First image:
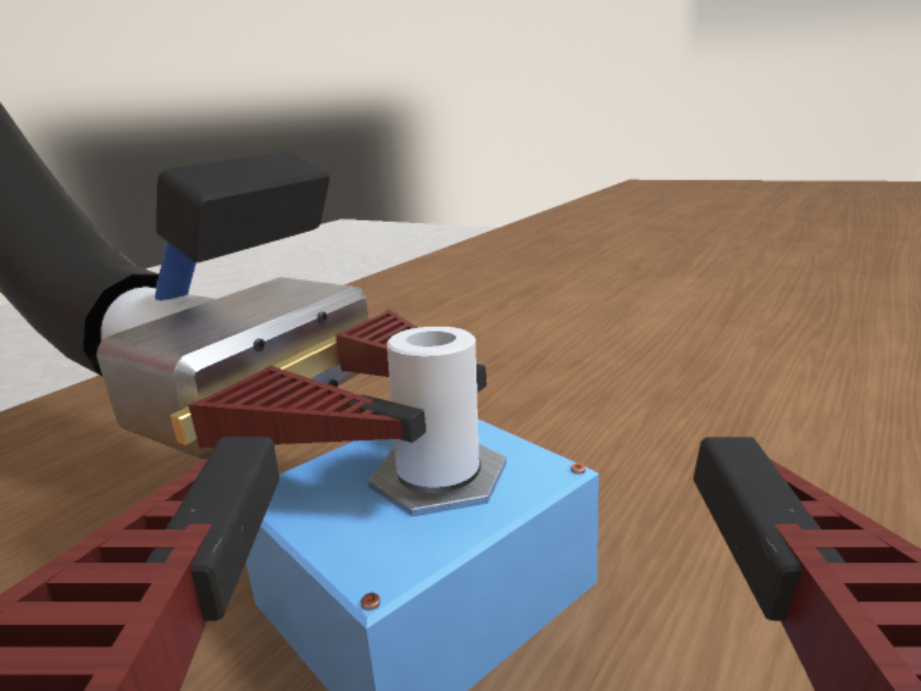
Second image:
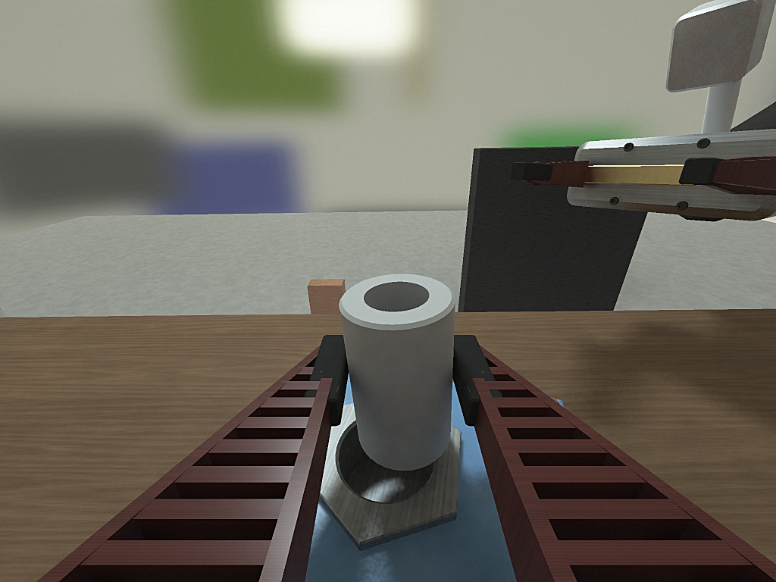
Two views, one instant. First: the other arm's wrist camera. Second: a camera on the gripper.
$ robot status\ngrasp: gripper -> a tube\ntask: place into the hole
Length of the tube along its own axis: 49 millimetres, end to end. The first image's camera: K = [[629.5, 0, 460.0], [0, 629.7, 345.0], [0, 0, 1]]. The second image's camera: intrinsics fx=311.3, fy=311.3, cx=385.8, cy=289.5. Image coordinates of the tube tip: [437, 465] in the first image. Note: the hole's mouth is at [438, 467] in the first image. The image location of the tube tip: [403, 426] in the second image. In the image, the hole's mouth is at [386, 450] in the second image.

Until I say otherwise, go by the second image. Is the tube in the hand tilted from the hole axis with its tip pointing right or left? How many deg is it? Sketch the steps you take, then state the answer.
Tip at [403, 426]
30 mm back along its center line: [399, 354]
If it were straight, that would be at [404, 354]
The difference has a component of 5.1 px left
At about 3.43 px/mm, that's 5.1 / 3.43 = 1.5 mm
Its upper end leans asin(1.5 / 30) = 3° that way, so its tip points right
Answer: right, 3°

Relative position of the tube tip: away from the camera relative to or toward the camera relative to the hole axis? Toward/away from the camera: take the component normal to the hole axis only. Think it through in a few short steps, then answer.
The second image: tip at [403, 426], hole at [386, 450]
The first image: tip at [437, 465], hole at [438, 467]
Let g be the gap along the axis, d the offset away from the second image's camera, and s the offset to the right in the second image
s ≈ 5.8 mm
In the second image it looks 6.8 mm out along the axis: 0.6 g + 0.8 d - 0.03 s = 6.8
In the first image it looks 0.9 mm out along the axis: 0.85 g - 0.33 d - 0.41 s = 0.9
Solving: g = 5.6 mm, d = 4.5 mm
Answer: away

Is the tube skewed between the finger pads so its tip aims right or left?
right
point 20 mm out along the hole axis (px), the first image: [434, 421]
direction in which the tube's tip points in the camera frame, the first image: [0.03, 0.95, 0.32]
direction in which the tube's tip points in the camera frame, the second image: [0.07, 0.90, 0.44]
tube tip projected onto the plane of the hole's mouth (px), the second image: [403, 438]
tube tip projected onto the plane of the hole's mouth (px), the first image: [438, 478]

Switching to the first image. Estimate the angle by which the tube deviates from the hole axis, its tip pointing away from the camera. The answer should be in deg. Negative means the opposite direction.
-2

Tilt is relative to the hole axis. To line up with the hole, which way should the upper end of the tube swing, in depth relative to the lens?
Toward the lens
